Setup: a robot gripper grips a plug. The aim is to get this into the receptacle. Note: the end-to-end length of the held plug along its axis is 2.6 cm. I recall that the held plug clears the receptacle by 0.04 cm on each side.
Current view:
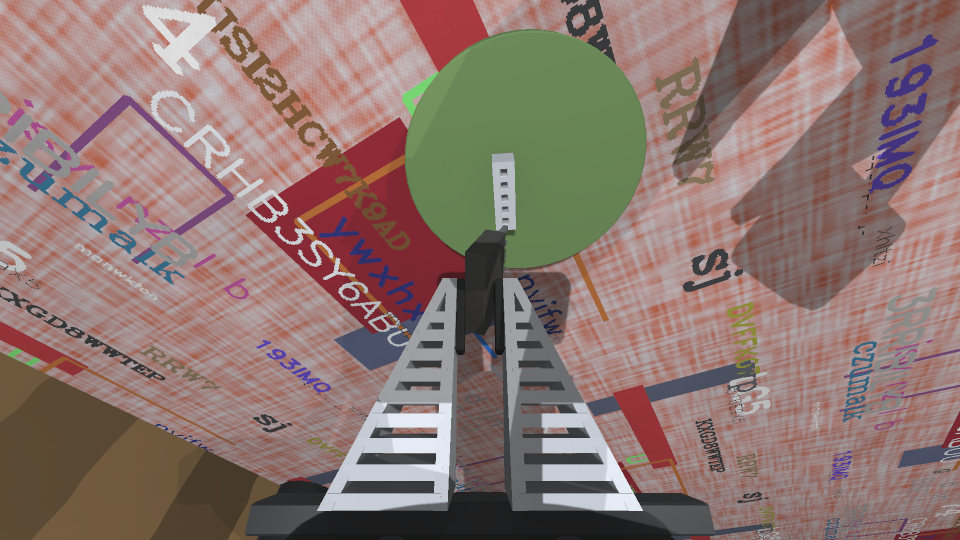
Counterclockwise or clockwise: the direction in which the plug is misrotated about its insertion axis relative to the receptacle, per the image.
clockwise

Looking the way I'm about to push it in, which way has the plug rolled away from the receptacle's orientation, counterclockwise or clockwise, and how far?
Clockwise, 5°.

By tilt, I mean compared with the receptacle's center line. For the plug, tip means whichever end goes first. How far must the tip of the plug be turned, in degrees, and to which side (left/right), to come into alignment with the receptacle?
19 degrees, left

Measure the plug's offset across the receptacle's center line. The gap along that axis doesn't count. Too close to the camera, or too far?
Too far.

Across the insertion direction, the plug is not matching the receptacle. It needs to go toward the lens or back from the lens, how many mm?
Toward the lens, 7.7 mm.

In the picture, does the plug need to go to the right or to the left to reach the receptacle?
It needs to go to the right.

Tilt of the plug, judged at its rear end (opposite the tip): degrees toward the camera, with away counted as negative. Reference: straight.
9°
